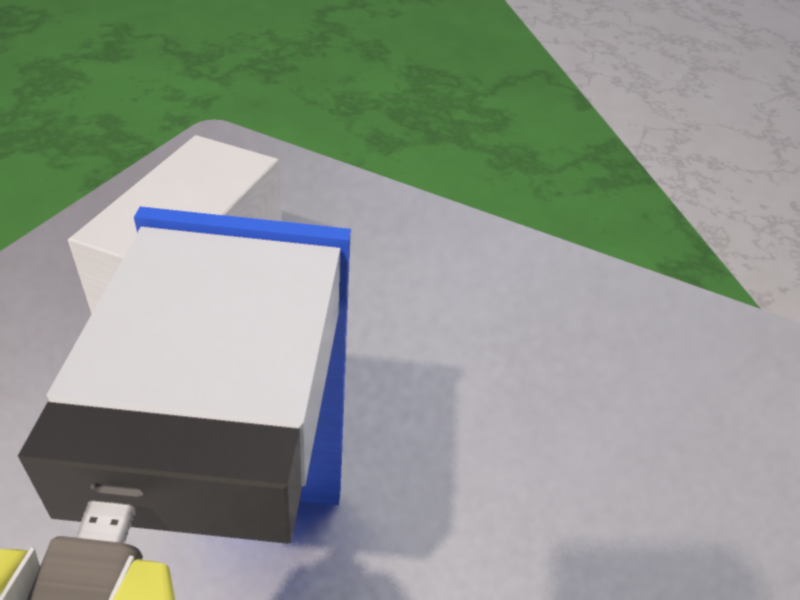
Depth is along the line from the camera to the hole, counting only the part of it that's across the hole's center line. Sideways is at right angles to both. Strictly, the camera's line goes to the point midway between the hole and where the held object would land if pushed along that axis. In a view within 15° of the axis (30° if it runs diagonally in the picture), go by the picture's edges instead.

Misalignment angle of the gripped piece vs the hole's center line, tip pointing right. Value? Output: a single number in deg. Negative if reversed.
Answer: -3

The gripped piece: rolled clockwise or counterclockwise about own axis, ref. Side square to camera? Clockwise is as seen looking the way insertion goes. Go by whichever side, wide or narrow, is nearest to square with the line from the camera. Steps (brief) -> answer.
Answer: Across its tip, its midline runs from (89, 502) to (136, 507)
Square to the camera, that would run from (88, 498) to (136, 510)
So it's rolled about 23° counterclockwise
So: Counterclockwise

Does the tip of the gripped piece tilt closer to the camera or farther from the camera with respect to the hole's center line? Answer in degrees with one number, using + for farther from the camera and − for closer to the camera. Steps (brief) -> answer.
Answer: Tip at (112, 504)
10 mm back along its center line: (91, 563)
If it were straight, that would be at (90, 559)
The difference has a component of 4.2 px farther from the camera
At about 2.57 px/mm, that's 4.2 / 2.57 = 1.6 mm
Its tail end leans asin(1.6 / 10) = 9° that way, so its tip points closer to the camera
So: -9

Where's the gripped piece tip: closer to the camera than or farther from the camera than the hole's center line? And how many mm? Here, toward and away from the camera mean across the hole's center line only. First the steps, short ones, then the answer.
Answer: Tip at (112, 504), hole at (116, 489)
Gap along the axis ≈ 2.0 mm
Pushed straight in, it lands at (117, 494)
Its miss has a component of 4.2 px farther from the camera
Scale that way ≈ 2.8 px/mm
Offset = 4.2 / 2.8 = 1.5 mm
So: Farther, 1.5 mm
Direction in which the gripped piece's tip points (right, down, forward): [0.10, -0.80, 0.60]
